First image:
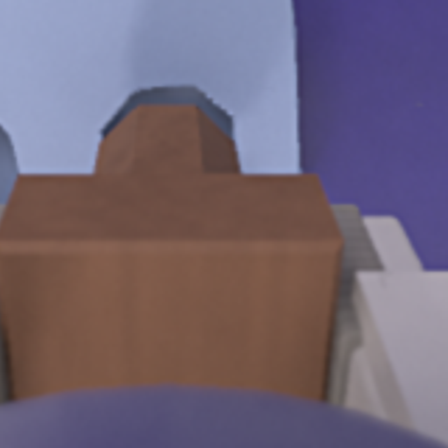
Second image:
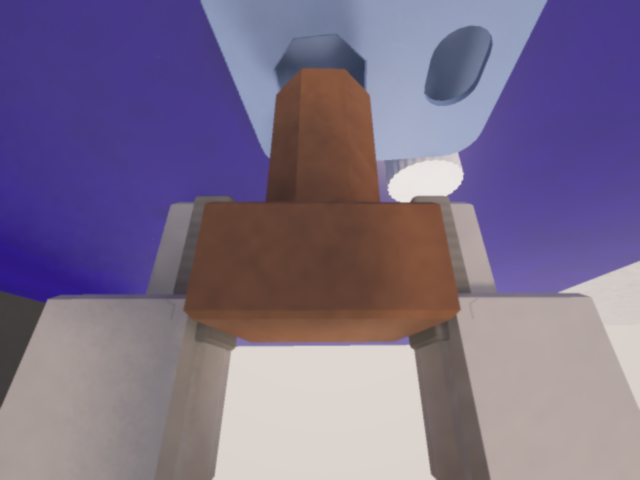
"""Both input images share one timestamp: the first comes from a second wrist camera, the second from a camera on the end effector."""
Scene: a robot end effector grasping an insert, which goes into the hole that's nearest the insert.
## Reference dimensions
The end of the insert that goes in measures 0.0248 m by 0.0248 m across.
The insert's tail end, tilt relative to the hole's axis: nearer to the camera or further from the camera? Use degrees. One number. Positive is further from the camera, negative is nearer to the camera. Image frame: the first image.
-1
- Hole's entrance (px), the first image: x=170, y=149
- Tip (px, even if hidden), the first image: x=167, y=167
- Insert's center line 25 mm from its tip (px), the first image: x=167, y=234
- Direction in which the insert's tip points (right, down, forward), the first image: [0.00, -0.42, 0.91]
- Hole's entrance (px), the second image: x=320, y=83
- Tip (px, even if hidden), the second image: x=323, y=109
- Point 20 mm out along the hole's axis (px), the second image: x=320, y=134
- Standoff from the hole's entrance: 9.5 mm
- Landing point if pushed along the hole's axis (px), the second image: x=323, y=86
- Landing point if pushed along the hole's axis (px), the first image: x=167, y=145

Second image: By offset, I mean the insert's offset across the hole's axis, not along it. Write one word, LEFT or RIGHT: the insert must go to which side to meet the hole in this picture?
LEFT

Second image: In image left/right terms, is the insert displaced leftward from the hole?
No
